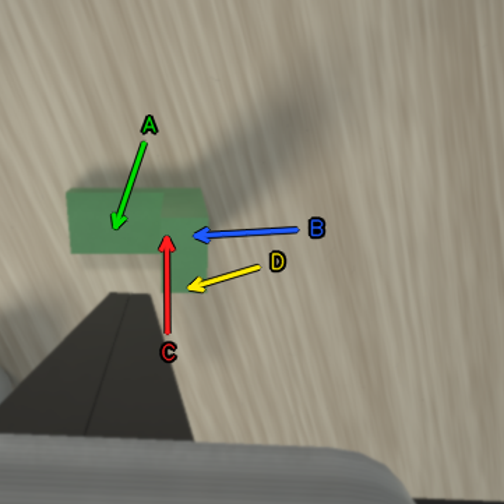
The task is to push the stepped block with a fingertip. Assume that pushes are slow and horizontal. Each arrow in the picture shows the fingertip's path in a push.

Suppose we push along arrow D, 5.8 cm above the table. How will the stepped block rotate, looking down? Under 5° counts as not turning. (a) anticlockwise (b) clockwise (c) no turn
b
